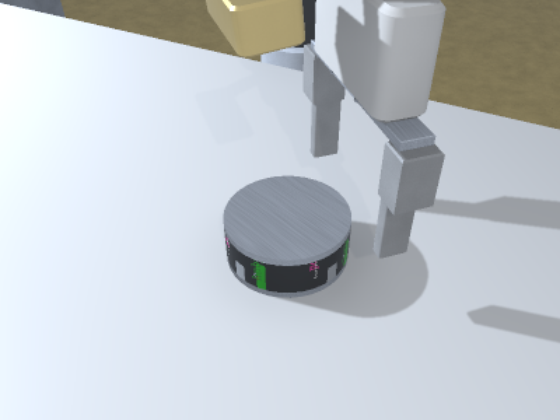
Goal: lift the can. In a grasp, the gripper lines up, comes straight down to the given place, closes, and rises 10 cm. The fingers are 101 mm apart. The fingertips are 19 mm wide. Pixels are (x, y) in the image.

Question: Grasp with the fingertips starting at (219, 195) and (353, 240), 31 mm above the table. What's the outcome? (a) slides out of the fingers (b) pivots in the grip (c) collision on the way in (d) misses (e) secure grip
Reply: e
